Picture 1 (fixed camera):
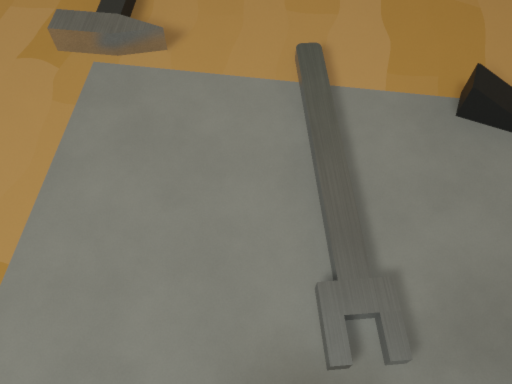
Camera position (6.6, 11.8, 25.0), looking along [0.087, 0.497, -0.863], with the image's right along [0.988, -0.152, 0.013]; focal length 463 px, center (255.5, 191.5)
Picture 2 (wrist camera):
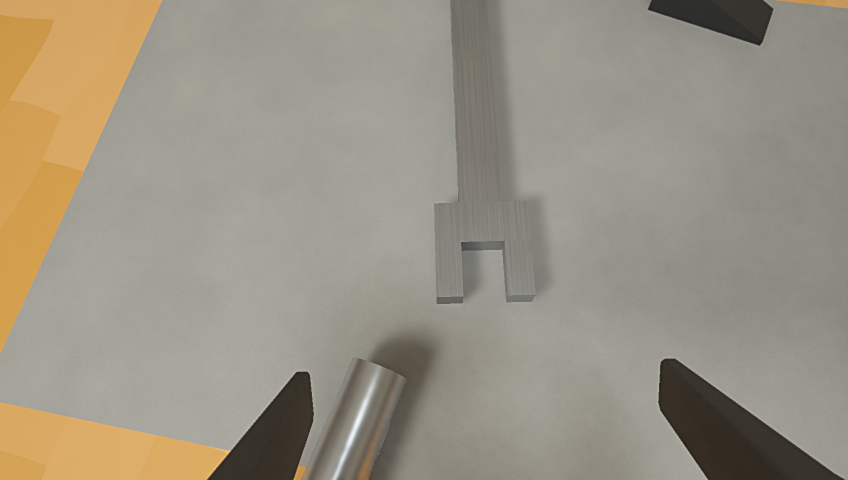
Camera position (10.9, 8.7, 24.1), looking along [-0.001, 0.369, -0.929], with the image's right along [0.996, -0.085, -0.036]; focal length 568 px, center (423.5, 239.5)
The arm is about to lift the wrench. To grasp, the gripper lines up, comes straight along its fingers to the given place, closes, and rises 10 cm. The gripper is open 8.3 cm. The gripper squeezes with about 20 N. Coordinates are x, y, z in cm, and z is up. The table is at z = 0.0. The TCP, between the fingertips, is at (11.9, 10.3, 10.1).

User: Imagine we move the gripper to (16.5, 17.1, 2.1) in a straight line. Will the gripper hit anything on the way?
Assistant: No
